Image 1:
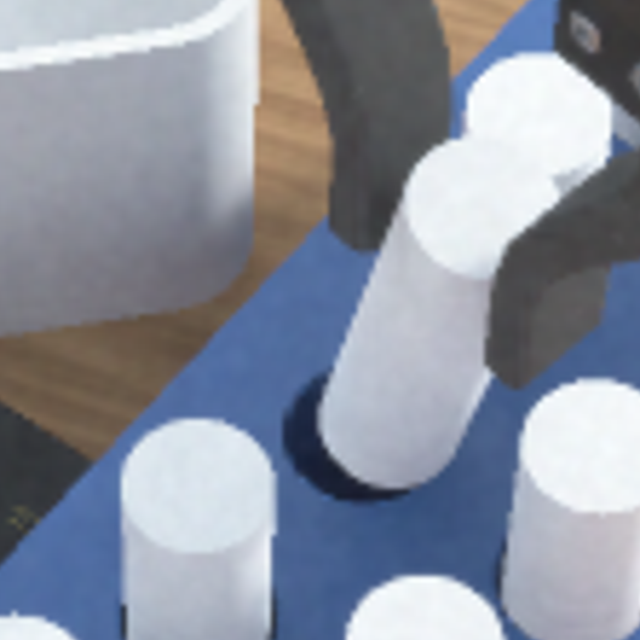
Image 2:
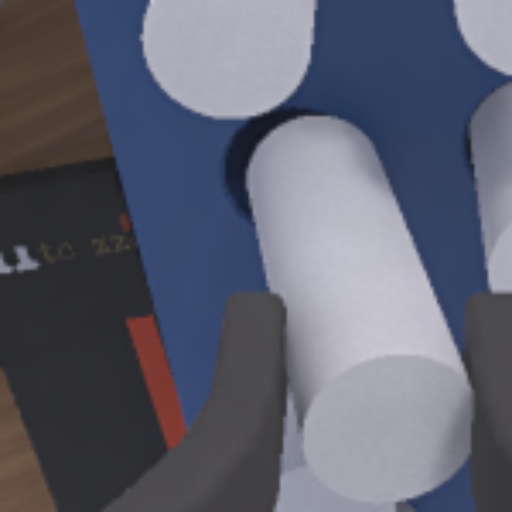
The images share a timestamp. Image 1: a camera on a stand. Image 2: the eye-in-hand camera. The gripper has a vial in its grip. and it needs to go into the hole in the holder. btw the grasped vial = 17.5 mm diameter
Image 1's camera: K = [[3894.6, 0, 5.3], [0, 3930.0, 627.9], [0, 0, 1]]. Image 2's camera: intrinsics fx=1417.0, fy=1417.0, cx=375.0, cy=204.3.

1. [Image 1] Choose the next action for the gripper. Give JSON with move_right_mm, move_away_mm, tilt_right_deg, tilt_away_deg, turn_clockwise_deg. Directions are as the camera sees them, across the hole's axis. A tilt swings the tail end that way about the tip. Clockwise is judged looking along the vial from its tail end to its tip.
{"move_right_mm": -3.1, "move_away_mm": 0.5, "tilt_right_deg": -9, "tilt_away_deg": 5, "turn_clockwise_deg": 0}
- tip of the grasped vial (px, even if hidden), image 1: [388, 426]
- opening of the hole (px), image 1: [362, 433]
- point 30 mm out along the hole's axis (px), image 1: [371, 301]
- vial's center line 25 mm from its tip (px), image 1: [427, 336]
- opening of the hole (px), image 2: [294, 174]
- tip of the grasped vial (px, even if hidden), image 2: [313, 173]
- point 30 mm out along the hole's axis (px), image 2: [282, 296]
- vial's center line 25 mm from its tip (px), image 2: [341, 267]
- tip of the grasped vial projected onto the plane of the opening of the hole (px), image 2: [313, 163]
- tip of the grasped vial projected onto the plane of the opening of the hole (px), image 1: [387, 438]
